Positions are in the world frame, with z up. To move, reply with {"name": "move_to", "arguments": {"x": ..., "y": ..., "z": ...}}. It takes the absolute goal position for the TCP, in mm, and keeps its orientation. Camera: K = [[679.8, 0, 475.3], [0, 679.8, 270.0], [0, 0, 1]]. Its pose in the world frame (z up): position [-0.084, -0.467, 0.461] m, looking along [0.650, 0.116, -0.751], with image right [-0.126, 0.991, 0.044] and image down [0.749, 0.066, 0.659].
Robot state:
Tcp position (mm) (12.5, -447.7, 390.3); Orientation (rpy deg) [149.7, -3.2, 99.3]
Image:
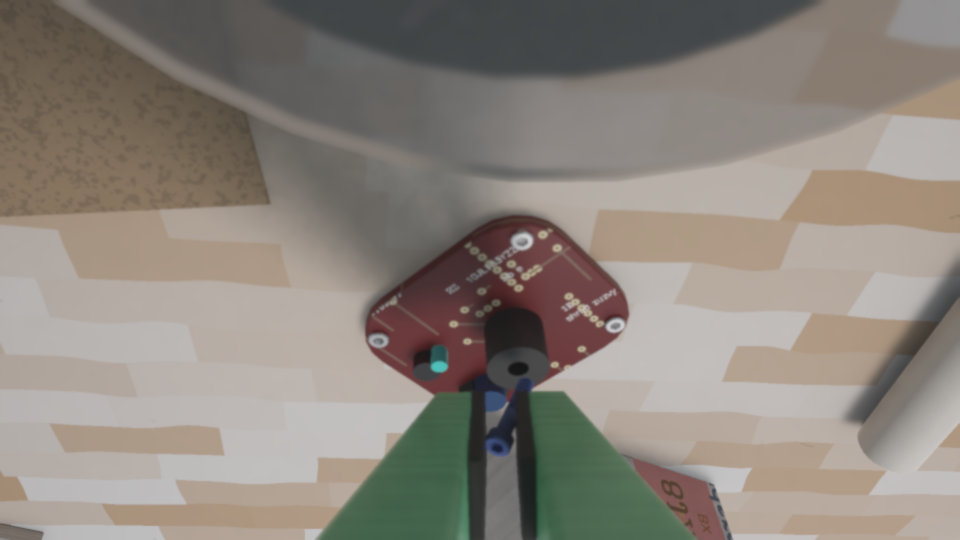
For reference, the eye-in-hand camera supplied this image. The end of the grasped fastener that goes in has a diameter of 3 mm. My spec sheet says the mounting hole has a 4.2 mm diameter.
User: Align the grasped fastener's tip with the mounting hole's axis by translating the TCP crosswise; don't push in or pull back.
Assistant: {"name": "move_to", "arguments": {"x": 15.0, "y": -448.3, "z": 390.3}}
